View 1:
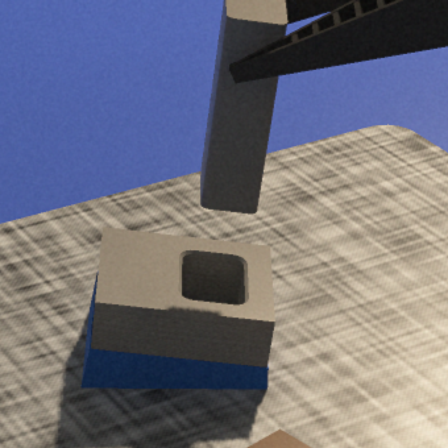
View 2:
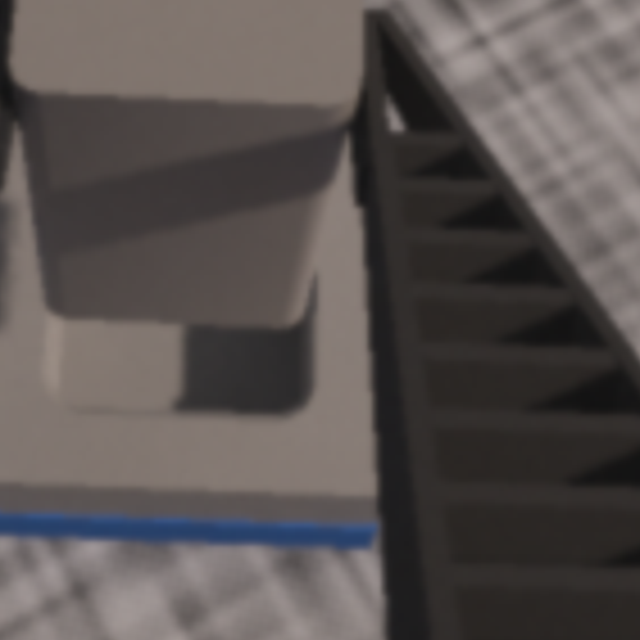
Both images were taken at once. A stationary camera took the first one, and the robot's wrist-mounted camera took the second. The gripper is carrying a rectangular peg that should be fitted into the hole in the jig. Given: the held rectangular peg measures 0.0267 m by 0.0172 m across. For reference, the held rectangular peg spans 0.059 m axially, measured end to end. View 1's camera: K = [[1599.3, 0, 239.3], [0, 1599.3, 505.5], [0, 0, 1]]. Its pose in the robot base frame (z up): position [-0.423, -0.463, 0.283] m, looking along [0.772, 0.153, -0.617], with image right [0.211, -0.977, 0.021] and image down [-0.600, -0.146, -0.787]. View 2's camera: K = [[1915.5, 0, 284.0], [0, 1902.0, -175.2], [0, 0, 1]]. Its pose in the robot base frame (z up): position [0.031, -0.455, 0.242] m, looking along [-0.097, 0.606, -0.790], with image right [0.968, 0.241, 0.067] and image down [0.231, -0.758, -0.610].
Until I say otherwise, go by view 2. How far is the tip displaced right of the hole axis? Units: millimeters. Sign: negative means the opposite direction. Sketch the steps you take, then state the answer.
Tip at [177, 242], hole at [182, 323]
Gap along the axis ≈ 30.9 mm
Pushed straight in, it lands at [173, 327]
Its miss has a component of 9.1 px left
Scale that way ≈ 8.51 px/mm
Offset = 9.1 / 8.51 = 1.1 mm
=> -1.1
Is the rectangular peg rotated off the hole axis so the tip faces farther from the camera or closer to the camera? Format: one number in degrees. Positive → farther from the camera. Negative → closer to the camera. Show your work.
Tip at [177, 242]
50 mm back along its center line: [187, 43]
If it were straight, that would be at [187, 43]
The difference has a component of 0.4 px closer to the camera
At about 11.18 px/mm, that's 0.4 / 11.18 = 0.0 mm
Its back end leans asin(0.0 / 50) = 0° that way
=> 0
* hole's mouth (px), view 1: [213, 276]
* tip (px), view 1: [228, 190]
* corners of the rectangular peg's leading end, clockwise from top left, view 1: [200, 167], [255, 174], [257, 214], [200, 208]
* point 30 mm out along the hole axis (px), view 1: [226, 191]
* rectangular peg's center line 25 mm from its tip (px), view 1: [239, 114]
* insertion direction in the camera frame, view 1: [-0.14, 0.78, 0.61]
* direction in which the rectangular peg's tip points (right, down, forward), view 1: [-0.14, 0.78, 0.61]
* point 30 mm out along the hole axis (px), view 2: [187, 240]
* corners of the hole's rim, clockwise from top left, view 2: [63, 235], [309, 246], [306, 414], [48, 404]
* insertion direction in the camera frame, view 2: [-0.06, 0.51, 0.86]
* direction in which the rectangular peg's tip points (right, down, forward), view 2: [-0.06, 0.51, 0.86]
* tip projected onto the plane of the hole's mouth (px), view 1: [215, 278]
